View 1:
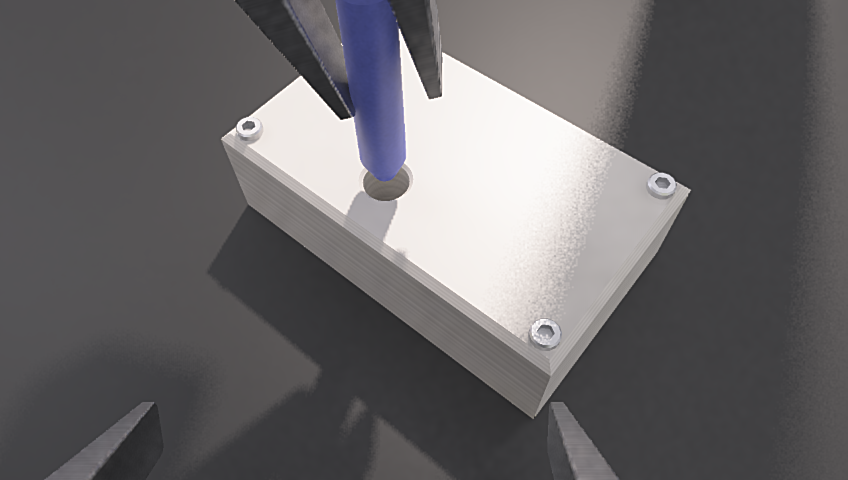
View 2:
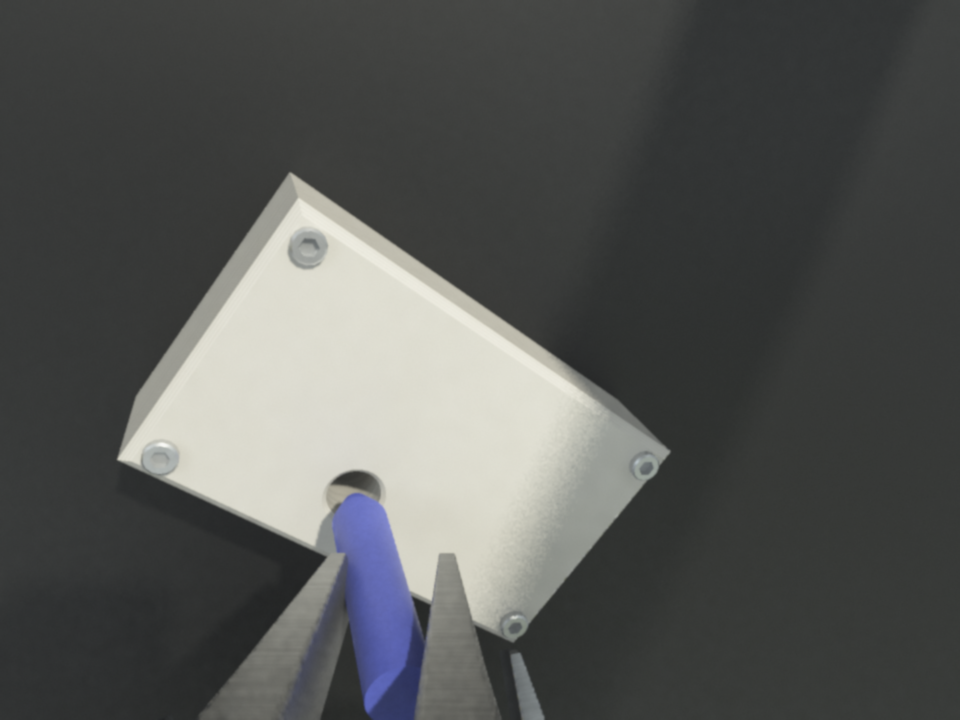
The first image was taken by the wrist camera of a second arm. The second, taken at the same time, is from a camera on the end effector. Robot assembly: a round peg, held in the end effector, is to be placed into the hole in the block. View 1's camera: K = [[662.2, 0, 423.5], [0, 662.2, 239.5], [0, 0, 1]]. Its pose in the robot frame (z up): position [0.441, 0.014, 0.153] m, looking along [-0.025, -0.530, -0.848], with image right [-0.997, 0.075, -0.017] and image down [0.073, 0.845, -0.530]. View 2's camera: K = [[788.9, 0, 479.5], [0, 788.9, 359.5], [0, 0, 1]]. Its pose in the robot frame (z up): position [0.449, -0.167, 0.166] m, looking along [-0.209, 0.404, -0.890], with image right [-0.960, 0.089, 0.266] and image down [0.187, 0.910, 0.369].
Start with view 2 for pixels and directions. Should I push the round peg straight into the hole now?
Yes. It's lined up and straight, so guide it straight in.
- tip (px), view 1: (385, 172)
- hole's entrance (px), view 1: (385, 179)
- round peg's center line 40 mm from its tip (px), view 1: (370, 33)
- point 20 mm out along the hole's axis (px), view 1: (379, 121)
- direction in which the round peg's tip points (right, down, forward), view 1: [0.02, 0.53, 0.85]
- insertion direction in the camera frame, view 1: [0.02, 0.53, 0.85]
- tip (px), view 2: (355, 504)
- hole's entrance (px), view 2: (354, 497)
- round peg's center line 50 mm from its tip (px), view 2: (401, 694)
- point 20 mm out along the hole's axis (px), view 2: (368, 556)
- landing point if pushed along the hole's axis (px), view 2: (354, 497)
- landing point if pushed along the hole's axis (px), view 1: (385, 179)
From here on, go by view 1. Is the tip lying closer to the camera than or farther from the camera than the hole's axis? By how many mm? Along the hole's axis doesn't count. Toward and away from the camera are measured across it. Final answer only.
farther, 0.1 mm
